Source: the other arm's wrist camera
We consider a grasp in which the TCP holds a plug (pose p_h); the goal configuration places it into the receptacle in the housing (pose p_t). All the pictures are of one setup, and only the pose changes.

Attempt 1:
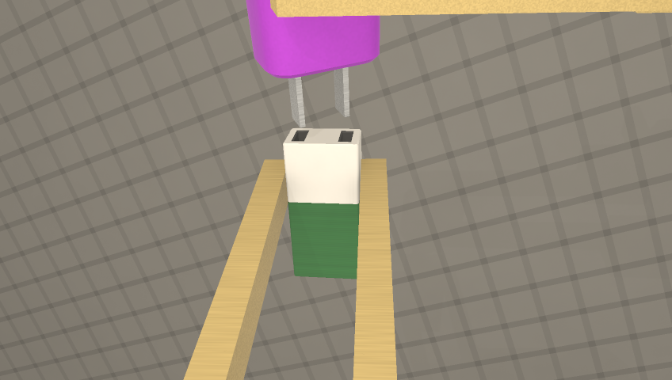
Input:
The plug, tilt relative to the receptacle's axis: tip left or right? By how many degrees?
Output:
Right, 1°

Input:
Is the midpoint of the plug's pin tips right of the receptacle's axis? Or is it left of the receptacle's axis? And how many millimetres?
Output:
Left, 0.4 mm

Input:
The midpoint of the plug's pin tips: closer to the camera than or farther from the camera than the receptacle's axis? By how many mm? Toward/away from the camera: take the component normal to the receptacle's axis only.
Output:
0.0 mm

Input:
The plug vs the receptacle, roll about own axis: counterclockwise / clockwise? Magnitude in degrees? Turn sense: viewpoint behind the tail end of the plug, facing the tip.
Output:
Counterclockwise, 29°

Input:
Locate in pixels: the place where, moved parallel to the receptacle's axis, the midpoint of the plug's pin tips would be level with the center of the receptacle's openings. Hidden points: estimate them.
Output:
[321, 135]

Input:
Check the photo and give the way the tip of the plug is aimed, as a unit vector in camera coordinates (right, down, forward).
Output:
[0.04, 0.82, 0.58]

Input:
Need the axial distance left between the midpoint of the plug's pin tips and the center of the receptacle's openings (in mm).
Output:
5.1 mm

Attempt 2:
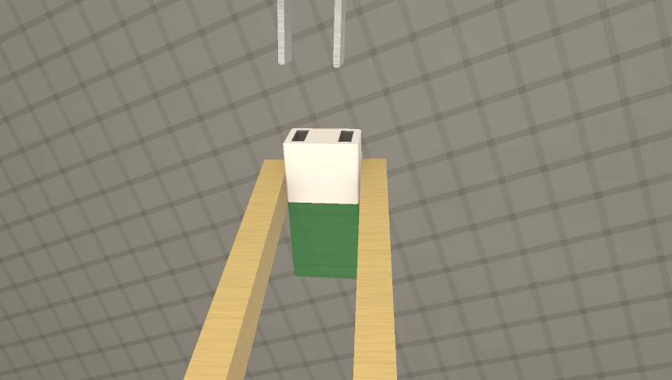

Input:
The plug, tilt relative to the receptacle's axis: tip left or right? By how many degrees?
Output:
Left, 4°

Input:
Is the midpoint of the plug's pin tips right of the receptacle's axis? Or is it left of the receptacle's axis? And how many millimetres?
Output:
Left, 2.0 mm

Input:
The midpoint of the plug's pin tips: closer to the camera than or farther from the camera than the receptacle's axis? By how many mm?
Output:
Closer, 11.8 mm

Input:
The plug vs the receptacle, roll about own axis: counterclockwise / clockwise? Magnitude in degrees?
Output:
Clockwise, 3°

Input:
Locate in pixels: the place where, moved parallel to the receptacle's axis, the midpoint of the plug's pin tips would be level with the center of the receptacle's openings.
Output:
[316, 152]

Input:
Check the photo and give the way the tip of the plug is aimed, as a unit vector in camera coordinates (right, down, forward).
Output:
[-0.03, 0.92, 0.40]

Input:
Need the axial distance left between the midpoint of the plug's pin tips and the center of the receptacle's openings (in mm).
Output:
22.2 mm

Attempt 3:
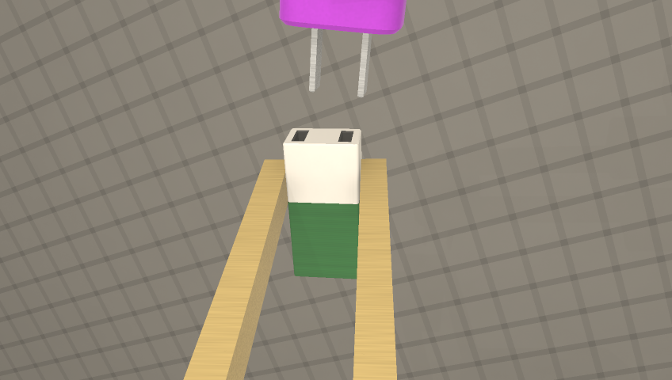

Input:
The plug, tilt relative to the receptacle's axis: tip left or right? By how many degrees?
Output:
Left, 6°

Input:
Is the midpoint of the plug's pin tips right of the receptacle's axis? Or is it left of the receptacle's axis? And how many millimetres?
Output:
Right, 4.5 mm

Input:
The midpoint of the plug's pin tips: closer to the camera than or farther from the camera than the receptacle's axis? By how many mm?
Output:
Closer, 0.7 mm

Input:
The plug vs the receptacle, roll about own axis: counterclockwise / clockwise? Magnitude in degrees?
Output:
Clockwise, 4°

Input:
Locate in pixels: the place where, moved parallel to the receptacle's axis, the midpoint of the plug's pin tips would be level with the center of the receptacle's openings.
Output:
[339, 136]

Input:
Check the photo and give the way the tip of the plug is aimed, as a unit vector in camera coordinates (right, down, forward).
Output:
[-0.07, 0.90, 0.43]

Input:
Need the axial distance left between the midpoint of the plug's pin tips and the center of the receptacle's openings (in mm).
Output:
12.3 mm

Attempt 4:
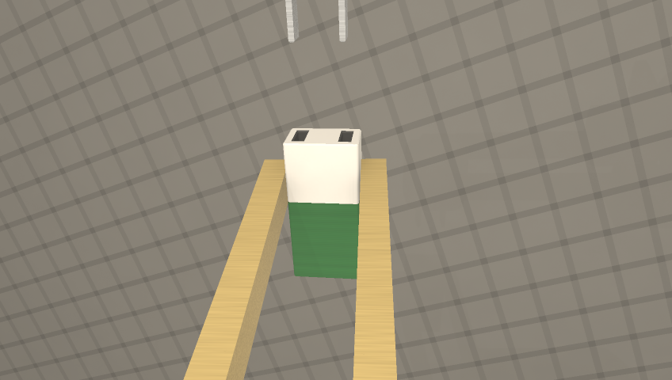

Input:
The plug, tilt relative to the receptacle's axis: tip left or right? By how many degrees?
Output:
0°

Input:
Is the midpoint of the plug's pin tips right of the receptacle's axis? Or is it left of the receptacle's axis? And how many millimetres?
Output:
0.0 mm

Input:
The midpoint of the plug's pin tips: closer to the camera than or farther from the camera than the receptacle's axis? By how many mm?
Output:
0.0 mm

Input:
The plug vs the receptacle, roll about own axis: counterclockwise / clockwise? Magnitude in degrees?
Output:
0°

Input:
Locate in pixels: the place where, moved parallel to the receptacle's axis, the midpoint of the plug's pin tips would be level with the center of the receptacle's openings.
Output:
[323, 135]

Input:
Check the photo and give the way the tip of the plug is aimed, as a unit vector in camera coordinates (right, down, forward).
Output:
[0.03, 0.89, 0.46]

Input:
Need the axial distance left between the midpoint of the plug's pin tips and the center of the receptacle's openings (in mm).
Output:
25.6 mm

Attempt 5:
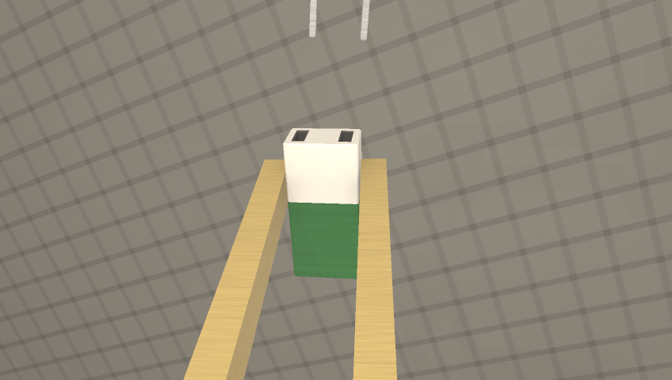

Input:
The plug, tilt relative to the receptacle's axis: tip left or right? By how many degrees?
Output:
Left, 5°

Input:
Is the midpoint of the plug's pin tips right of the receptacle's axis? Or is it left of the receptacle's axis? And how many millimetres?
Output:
Right, 4.8 mm

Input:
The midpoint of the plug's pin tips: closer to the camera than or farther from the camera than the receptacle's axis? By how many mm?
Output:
Farther, 1.0 mm

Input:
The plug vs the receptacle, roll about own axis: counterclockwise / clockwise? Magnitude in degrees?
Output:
Counterclockwise, 6°

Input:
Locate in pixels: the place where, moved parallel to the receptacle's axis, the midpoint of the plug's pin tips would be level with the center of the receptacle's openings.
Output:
[340, 133]

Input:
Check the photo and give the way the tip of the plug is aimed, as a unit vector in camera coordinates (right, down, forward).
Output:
[-0.06, 0.92, 0.38]

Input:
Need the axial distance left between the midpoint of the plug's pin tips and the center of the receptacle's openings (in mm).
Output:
25.8 mm

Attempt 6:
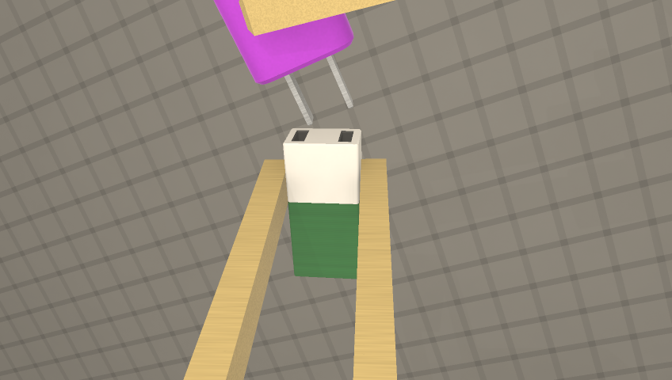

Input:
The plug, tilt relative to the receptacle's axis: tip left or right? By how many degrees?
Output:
Right, 22°

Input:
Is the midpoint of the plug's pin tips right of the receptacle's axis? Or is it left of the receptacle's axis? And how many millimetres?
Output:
Right, 2.5 mm

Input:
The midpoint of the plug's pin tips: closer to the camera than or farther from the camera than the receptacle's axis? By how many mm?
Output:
Farther, 10.6 mm

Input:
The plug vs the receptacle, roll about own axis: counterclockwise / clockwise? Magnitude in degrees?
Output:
Counterclockwise, 7°

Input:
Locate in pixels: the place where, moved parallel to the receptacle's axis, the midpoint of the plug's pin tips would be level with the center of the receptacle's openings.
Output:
[331, 122]

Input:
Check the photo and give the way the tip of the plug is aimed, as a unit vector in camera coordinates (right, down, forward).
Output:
[0.40, 0.83, 0.39]

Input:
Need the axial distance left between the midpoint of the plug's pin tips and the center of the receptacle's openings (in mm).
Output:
2.7 mm

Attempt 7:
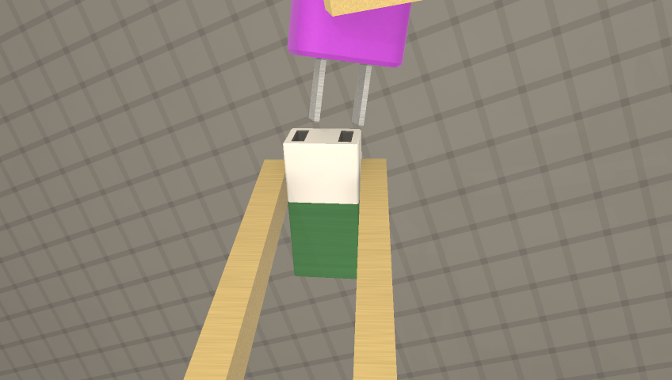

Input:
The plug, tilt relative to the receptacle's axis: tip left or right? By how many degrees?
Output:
Left, 9°

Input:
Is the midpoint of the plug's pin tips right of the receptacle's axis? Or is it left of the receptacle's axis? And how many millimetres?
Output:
Right, 3.7 mm

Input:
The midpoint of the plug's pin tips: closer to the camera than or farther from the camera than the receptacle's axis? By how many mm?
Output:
Farther, 2.7 mm

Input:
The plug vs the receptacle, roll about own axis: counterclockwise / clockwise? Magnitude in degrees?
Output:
Counterclockwise, 22°

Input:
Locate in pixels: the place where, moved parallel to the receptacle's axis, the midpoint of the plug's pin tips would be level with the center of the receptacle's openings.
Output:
[336, 131]

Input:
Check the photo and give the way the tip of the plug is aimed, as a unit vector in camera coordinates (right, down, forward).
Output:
[-0.12, 0.96, 0.25]

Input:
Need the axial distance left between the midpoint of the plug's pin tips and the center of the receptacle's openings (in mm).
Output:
2.7 mm

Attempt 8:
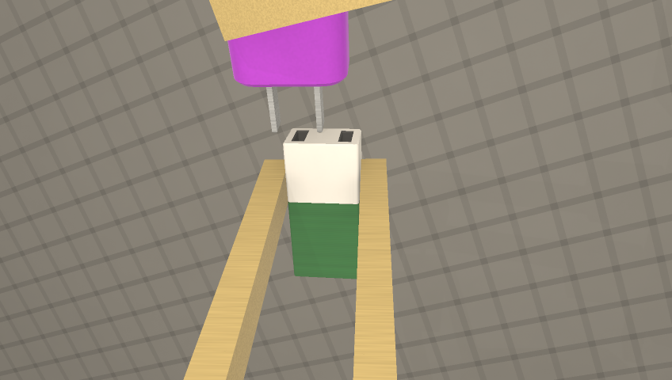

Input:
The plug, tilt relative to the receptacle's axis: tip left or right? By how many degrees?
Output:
Right, 1°

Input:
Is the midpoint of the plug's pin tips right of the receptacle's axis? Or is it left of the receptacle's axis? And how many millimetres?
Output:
Left, 6.7 mm

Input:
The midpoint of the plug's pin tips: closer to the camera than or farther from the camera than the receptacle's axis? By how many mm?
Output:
Farther, 6.0 mm

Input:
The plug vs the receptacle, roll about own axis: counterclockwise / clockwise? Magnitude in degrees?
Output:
Counterclockwise, 2°

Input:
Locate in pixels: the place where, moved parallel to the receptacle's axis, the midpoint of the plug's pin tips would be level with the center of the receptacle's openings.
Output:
[298, 129]

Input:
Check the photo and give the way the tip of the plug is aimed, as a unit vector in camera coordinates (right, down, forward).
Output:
[0.04, 0.81, 0.59]

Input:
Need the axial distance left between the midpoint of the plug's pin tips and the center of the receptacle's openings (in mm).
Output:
0.6 mm
